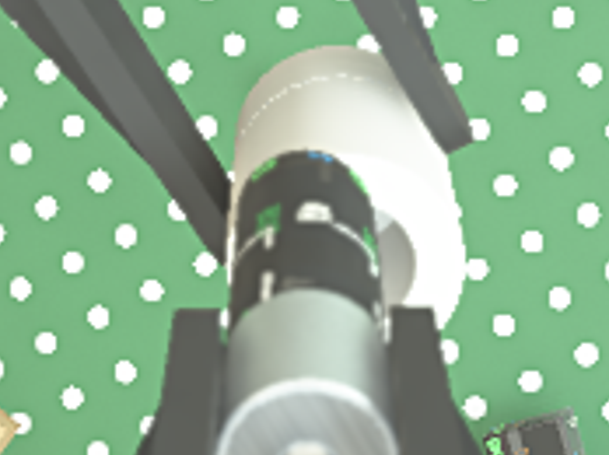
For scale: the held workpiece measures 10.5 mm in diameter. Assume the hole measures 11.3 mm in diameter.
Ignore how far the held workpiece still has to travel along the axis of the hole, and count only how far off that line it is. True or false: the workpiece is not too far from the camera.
True
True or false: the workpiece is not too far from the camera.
True
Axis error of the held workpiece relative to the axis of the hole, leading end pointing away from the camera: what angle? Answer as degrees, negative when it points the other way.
3
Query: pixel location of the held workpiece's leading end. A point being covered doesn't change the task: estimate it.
(305, 213)
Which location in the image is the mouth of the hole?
(346, 266)
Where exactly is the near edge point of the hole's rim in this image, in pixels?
(343, 200)
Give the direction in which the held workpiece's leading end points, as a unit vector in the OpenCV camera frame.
[-0.09, -0.36, 0.93]
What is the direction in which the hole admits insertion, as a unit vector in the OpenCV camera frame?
[-0.09, -0.40, 0.91]
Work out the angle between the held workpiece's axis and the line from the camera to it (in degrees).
19
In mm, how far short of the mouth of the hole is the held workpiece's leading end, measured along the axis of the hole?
3.1 mm
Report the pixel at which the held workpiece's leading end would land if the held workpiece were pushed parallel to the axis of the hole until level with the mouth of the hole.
(305, 198)
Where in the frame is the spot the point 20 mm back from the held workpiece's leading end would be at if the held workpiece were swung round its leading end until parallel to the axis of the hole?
(307, 324)
